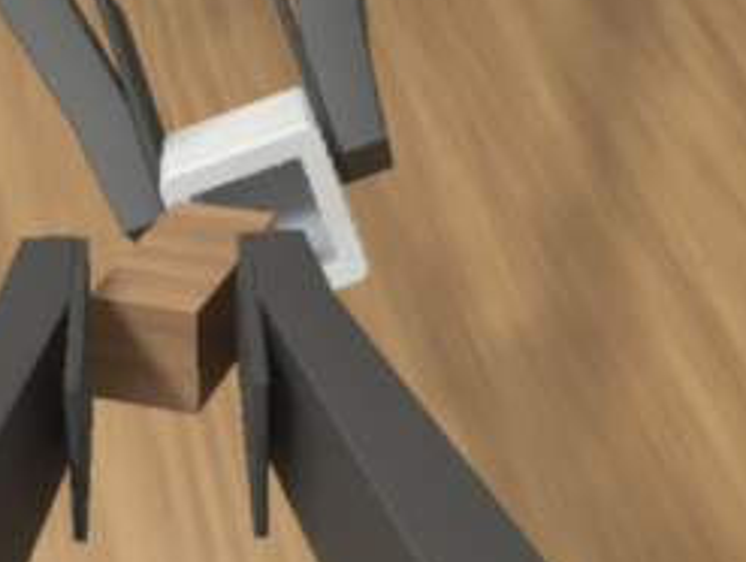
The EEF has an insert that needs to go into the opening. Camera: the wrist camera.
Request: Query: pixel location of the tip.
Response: x=225, y=255
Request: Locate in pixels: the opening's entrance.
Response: x=264, y=230
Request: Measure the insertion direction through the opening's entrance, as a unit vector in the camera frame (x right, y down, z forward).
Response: [0.01, -0.34, 0.94]
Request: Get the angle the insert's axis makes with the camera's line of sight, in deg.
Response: 31°
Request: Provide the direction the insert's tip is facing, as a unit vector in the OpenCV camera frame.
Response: [0.35, -0.43, 0.83]
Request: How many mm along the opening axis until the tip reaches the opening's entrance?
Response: 4 mm
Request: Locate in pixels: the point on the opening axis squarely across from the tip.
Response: x=266, y=240
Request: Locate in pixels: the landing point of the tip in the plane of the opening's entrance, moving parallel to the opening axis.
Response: x=224, y=245
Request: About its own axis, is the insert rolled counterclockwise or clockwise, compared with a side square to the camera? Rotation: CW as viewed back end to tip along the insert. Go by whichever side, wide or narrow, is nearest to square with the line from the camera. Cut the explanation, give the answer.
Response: Counterclockwise
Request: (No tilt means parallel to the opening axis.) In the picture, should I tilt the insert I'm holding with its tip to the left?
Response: Yes
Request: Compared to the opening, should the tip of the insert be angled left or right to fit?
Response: Left.
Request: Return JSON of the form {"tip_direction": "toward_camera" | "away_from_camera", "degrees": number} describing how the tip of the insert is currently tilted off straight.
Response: {"tip_direction": "toward_camera", "degrees": 5}
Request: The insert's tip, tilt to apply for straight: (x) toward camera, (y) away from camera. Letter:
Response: y
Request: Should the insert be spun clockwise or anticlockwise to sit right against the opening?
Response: anticlockwise
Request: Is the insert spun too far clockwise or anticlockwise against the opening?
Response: clockwise
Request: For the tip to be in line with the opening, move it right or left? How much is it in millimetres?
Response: Right, 5 mm
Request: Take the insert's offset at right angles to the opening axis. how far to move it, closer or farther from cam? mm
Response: closer, 1 mm
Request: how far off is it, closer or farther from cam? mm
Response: farther, 1 mm
